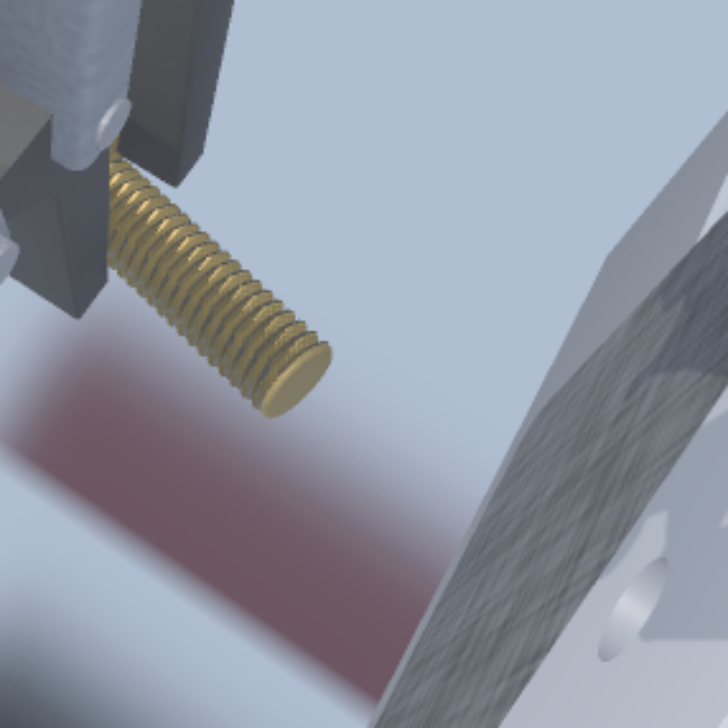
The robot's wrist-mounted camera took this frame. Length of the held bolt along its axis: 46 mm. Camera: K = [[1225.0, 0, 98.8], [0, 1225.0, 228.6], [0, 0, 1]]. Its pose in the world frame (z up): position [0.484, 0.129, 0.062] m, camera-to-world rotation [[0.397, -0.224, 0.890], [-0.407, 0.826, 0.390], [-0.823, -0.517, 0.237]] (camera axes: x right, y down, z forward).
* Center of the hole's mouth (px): (632, 608)
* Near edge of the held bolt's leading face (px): (289, 374)
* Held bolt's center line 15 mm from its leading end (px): (198, 288)
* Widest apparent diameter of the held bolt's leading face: 96 px
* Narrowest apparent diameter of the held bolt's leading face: 27 px
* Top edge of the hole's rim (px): (664, 557)
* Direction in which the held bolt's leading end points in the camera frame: [0.64, 0.61, -0.46]
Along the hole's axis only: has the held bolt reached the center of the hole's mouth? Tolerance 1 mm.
No
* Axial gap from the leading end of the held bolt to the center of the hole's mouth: 36.7 mm
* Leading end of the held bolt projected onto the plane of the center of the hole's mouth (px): (643, 601)
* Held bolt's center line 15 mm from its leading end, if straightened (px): (173, 304)
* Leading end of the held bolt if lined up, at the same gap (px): (295, 393)
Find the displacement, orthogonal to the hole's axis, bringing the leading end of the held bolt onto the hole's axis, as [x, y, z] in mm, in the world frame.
[1.0, 1.7, 0.0]
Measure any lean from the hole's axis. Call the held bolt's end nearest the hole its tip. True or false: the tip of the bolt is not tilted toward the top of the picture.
True
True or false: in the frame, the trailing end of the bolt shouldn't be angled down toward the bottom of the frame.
False
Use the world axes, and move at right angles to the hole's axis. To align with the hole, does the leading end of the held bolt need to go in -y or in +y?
+y
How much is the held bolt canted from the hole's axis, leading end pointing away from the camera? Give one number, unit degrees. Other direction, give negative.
-14.2
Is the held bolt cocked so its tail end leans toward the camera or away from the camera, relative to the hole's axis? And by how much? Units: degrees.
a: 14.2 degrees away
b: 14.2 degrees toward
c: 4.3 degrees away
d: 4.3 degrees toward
a
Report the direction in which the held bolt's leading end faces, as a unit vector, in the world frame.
[-0.30, 0.07, -0.95]
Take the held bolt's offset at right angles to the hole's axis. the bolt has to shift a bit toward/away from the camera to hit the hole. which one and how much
away, 1.6 mm
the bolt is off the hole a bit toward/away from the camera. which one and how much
toward, 1.6 mm
